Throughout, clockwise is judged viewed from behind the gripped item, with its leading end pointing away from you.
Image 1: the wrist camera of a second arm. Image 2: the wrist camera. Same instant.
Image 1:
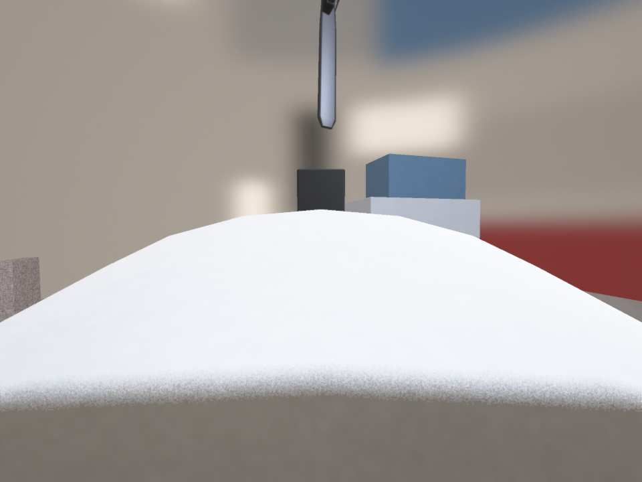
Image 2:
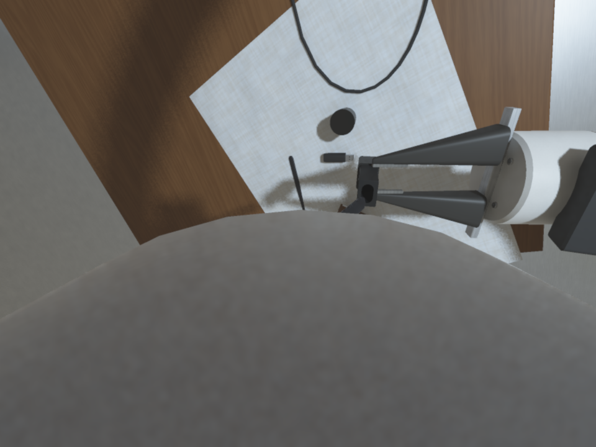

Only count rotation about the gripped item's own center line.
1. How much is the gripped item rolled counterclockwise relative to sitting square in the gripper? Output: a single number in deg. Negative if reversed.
18
